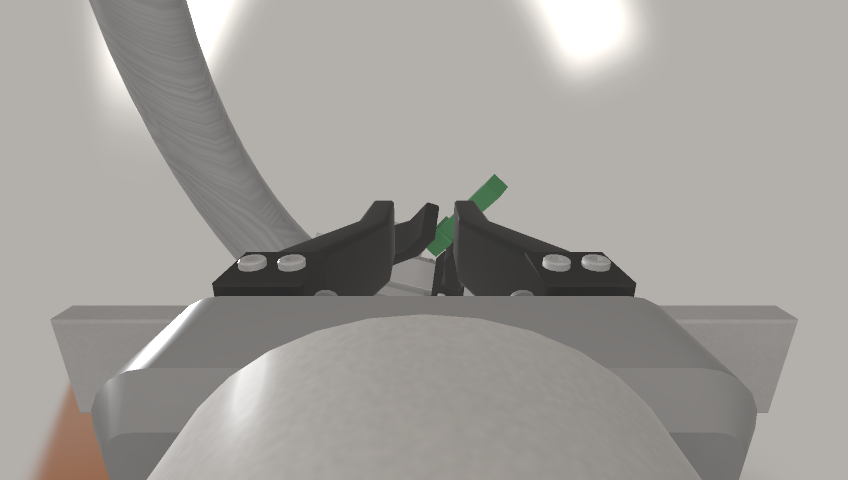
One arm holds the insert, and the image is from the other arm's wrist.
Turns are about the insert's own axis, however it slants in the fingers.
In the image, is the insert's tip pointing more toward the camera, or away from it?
toward

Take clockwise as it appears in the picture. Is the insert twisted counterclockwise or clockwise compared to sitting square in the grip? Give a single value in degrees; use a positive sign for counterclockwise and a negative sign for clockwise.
-29.3

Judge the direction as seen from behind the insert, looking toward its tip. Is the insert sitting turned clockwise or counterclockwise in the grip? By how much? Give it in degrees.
counterclockwise, 29.3 degrees

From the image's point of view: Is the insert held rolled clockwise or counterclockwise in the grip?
clockwise
